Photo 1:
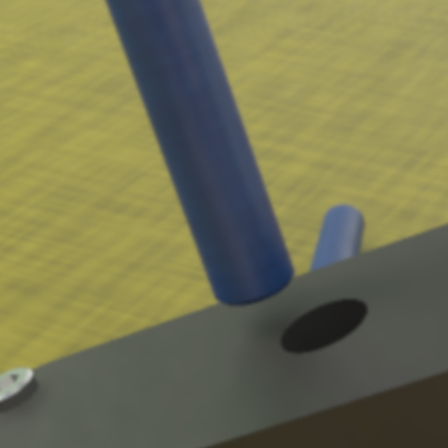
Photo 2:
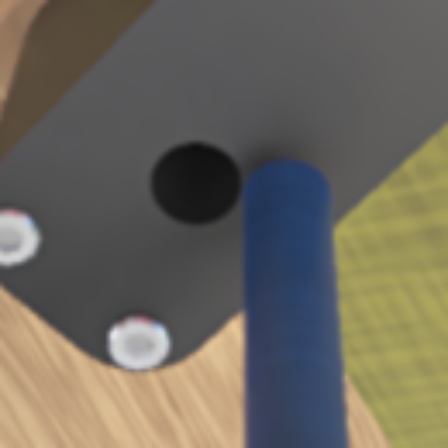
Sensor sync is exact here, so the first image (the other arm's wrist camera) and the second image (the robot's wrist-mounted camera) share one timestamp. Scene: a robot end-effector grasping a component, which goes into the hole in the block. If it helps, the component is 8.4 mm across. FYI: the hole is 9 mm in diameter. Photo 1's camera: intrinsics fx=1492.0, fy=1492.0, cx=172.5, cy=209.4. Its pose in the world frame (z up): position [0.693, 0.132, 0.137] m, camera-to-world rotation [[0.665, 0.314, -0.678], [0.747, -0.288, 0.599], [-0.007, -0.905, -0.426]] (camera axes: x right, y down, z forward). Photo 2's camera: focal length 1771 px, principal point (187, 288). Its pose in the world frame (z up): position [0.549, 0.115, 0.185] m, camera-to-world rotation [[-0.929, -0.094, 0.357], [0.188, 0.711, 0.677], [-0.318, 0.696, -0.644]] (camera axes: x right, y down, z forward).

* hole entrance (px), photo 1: (323, 325)
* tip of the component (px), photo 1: (257, 290)
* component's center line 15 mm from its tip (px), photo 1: (207, 151)
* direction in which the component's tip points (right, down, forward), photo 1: [0.33, 0.90, 0.27]
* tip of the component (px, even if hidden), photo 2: (287, 193)
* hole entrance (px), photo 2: (196, 184)
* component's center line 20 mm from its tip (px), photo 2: (291, 315)
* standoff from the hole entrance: 3 mm
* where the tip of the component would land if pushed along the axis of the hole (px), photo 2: (286, 180)
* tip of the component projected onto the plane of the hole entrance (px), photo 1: (269, 315)
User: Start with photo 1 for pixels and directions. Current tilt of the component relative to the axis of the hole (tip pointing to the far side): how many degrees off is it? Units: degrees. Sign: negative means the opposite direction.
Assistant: -3
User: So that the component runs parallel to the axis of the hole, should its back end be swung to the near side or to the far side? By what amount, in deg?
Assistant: near side, 3 degrees
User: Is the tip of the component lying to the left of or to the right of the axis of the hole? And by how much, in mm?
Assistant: left, 4 mm
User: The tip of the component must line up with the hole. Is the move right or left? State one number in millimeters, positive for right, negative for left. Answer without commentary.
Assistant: 4
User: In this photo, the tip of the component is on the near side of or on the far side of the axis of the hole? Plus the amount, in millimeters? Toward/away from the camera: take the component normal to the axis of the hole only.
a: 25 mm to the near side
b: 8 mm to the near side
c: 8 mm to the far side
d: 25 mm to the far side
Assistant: c
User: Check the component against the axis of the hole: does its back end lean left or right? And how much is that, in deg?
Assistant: right, 6 degrees
